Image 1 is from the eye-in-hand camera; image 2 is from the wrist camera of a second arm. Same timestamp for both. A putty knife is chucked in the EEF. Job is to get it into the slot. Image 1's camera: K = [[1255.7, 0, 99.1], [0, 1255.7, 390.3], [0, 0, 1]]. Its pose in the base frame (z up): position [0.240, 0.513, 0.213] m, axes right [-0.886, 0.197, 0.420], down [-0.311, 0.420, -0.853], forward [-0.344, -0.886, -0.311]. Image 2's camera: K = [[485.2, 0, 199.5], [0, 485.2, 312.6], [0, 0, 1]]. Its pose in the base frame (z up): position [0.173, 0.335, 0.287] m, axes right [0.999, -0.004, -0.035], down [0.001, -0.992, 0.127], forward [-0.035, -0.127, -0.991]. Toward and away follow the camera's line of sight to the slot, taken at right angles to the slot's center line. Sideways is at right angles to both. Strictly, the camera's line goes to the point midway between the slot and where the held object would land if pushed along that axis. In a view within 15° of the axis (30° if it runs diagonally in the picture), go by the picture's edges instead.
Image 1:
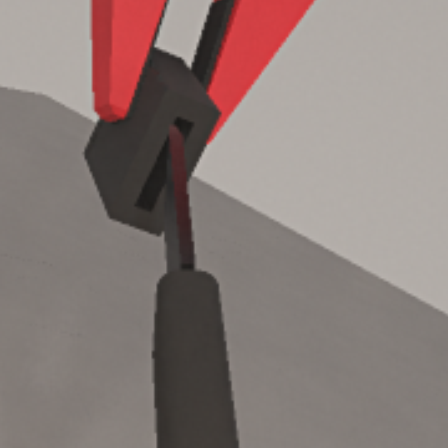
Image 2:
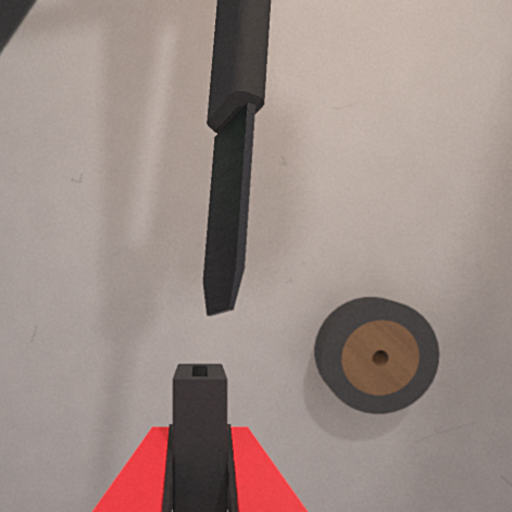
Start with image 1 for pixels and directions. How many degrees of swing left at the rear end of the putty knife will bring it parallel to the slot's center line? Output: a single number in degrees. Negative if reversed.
-11
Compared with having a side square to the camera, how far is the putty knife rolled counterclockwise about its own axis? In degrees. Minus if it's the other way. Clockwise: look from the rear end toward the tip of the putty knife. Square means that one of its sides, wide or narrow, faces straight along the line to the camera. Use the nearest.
-8
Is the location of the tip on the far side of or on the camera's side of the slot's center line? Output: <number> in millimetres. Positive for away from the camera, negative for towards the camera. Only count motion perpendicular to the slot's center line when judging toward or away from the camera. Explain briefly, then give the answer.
Image 1: tip at [170, 156], slot at [163, 165]
Image 2: tip at [219, 313], slot at [200, 370]
Let g be the gap along the axis, d the offset away from image 1's camera, and s the offset to the right in image 1
s ≈ 1.7 mm
In image 1 it looks -0.7 mm out along the axis: 0.4 g + 0.92 d - 0.01 s = -0.7
In image 2 it looks 11.8 mm out along the axis: 0.99 g + 0.08 d - 0.11 s = 11.8
Solving: g = 12.6 mm, d = -6.2 mm
Answer: -6.2
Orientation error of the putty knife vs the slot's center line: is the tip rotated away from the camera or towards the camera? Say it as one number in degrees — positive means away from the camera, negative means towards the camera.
-3
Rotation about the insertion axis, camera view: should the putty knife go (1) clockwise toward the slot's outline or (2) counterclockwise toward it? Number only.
1
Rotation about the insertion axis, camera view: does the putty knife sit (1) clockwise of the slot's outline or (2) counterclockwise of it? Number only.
2
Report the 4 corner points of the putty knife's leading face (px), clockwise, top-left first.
[169, 126], [175, 126], [171, 186], [165, 185]
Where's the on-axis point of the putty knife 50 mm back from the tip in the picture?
[186, 345]
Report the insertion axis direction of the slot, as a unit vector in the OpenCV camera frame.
[-0.15, -0.51, 0.85]
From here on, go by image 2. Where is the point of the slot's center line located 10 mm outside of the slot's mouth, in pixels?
[200, 324]
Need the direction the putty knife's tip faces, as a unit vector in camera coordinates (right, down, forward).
[-0.08, 0.98, -0.17]
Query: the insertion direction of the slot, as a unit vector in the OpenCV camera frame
[0.00, 1.00, 0.02]
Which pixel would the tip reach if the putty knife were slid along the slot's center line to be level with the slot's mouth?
[219, 374]
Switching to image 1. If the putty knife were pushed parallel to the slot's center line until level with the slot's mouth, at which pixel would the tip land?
[155, 130]
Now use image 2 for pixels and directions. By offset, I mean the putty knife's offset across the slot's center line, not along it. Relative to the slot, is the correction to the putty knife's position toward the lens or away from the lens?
Away from the lens
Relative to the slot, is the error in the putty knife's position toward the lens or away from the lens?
Toward the lens
